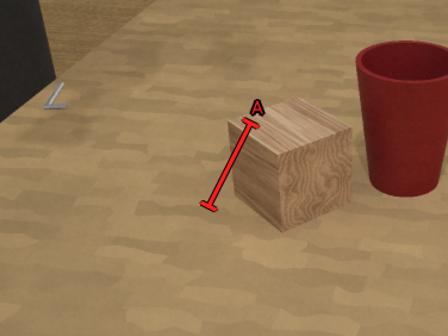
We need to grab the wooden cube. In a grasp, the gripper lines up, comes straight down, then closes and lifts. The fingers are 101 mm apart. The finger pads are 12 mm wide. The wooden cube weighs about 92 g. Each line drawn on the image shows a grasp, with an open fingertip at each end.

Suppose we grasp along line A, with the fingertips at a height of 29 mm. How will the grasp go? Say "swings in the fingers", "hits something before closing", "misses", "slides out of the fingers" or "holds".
slides out of the fingers
